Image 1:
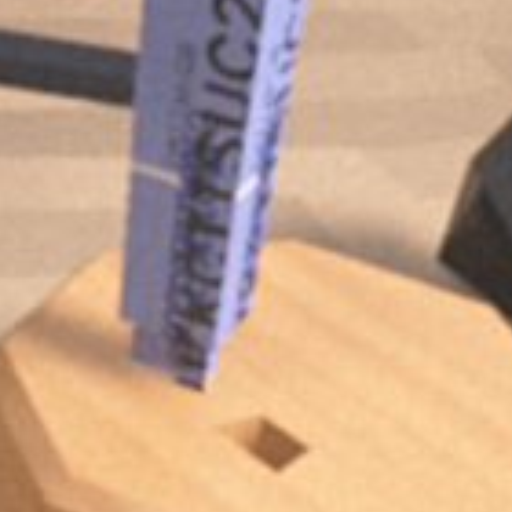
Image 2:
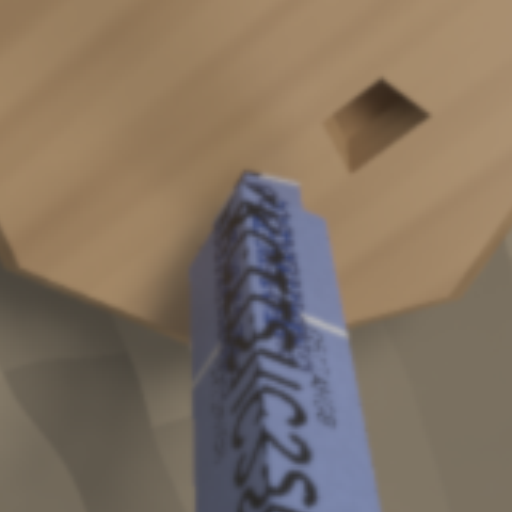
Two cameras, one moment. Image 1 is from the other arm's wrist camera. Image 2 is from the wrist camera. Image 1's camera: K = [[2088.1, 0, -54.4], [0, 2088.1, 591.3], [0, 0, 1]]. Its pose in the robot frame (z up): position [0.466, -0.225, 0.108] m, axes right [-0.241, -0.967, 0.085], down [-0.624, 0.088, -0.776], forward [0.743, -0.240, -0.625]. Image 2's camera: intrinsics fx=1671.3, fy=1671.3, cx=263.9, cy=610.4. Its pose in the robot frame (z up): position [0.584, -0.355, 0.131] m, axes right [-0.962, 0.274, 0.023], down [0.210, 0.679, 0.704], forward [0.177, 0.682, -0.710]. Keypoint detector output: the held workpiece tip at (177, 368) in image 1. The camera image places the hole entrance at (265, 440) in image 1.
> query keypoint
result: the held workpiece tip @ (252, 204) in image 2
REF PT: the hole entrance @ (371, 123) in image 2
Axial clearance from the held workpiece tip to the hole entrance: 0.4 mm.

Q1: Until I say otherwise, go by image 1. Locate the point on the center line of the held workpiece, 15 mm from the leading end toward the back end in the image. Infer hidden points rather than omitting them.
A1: (197, 210)

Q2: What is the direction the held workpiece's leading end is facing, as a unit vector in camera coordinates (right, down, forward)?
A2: [-0.03, 0.75, 0.66]

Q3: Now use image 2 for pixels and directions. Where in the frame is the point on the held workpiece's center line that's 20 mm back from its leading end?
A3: (269, 368)

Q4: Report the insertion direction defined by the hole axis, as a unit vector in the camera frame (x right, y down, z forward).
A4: [-0.02, -0.70, 0.71]

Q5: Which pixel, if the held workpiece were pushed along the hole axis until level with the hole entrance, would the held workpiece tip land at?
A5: (252, 201)

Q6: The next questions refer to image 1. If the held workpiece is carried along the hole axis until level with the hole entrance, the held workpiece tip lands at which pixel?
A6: (176, 372)

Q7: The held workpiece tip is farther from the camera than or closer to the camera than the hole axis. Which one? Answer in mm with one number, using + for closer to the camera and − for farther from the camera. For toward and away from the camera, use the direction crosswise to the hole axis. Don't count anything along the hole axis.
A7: -8

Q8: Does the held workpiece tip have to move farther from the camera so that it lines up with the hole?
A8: No

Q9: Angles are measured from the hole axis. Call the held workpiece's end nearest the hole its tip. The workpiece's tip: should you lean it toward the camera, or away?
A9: toward

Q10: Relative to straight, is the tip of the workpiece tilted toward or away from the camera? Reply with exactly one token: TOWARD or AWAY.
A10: AWAY

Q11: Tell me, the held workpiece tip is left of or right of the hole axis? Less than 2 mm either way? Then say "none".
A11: Left

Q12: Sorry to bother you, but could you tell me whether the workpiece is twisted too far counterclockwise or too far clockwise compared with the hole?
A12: Counterclockwise

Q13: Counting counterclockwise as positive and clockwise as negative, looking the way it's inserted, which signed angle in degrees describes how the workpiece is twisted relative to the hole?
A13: 21°

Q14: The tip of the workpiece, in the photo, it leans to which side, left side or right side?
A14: right
